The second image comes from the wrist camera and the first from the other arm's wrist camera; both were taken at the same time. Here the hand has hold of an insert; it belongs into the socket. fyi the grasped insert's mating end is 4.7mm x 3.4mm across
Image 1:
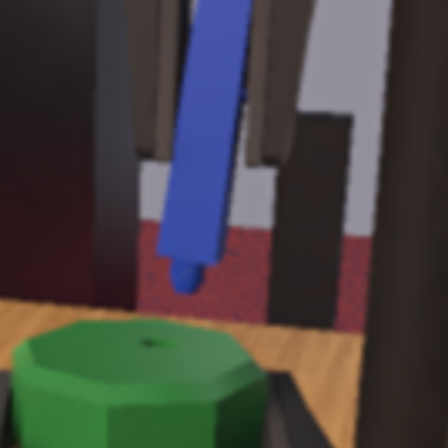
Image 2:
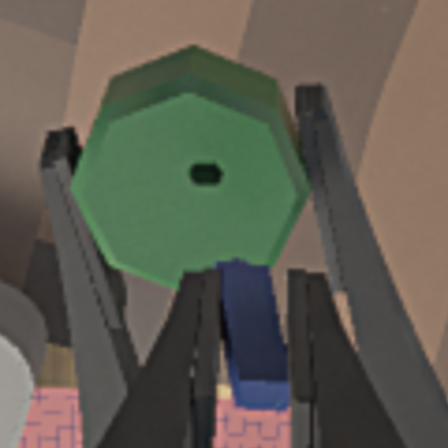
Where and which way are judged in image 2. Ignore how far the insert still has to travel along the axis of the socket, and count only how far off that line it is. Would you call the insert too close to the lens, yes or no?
No
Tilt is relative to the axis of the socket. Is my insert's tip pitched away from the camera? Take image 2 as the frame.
Yes.
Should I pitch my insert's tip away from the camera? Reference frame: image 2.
No.
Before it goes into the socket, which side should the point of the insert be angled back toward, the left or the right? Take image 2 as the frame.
It should be angled back toward the right.
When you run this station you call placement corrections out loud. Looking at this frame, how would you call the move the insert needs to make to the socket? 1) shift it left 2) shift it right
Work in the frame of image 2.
1
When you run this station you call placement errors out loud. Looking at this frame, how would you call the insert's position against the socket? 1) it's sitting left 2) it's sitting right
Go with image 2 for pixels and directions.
2
